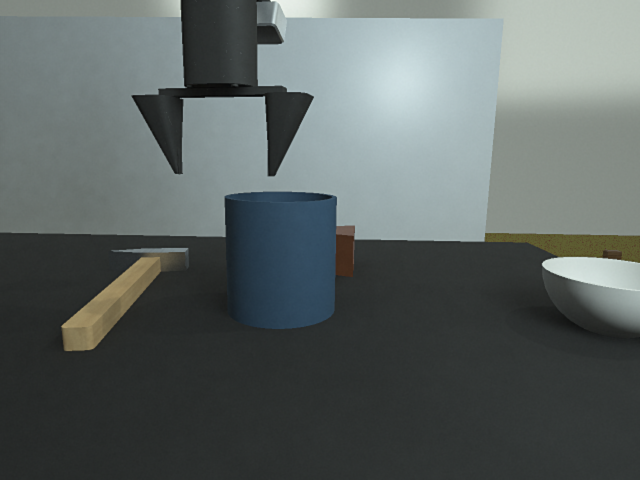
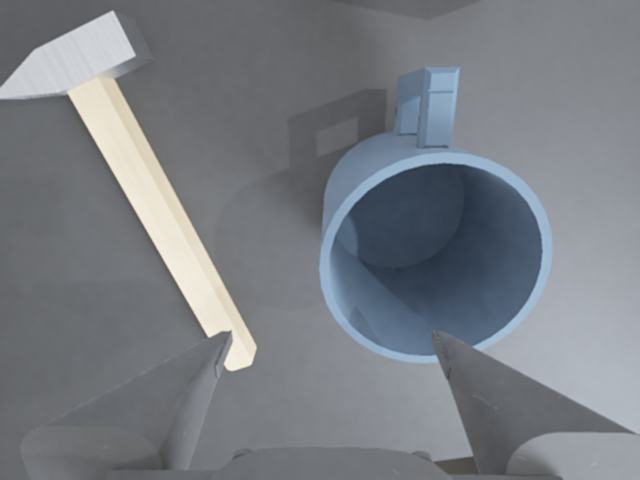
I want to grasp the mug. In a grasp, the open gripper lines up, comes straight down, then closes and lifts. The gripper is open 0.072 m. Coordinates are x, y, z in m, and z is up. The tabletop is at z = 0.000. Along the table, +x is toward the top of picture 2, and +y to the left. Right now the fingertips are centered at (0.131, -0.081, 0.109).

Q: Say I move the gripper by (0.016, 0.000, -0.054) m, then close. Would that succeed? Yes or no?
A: Yes

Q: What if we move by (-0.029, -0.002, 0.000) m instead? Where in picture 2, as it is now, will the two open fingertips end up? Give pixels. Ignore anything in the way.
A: (244, 397) and (429, 399)

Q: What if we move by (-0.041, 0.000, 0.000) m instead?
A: (241, 421) and (420, 424)

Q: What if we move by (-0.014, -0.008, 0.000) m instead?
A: (257, 366) and (449, 367)

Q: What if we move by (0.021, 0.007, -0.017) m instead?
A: (221, 263) and (406, 263)

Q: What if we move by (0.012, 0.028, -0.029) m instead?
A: (181, 271) and (349, 271)

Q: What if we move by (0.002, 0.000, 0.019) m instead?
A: (218, 366) and (447, 368)

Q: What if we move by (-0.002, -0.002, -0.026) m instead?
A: (252, 304) and (419, 304)

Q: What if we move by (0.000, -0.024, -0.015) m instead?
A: (302, 314) and (483, 314)
